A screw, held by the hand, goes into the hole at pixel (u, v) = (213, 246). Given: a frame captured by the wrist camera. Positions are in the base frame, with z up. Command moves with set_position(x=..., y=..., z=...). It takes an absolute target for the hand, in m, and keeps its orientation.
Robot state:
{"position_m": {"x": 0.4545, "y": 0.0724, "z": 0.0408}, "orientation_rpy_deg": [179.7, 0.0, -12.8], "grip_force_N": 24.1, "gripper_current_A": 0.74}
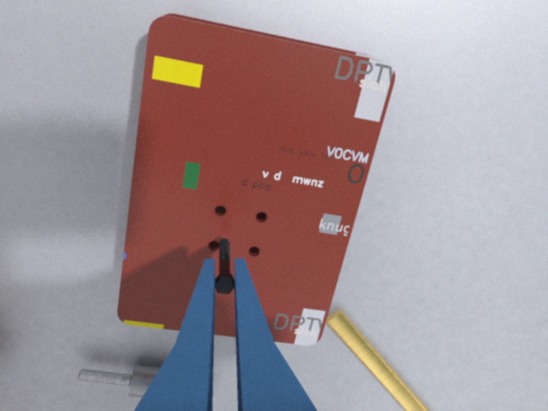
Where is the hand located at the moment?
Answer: {"x": 0.4545, "y": 0.0724, "z": 0.0408}
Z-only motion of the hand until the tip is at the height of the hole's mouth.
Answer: set_position(x=0.4545, y=0.0724, z=0.0363)
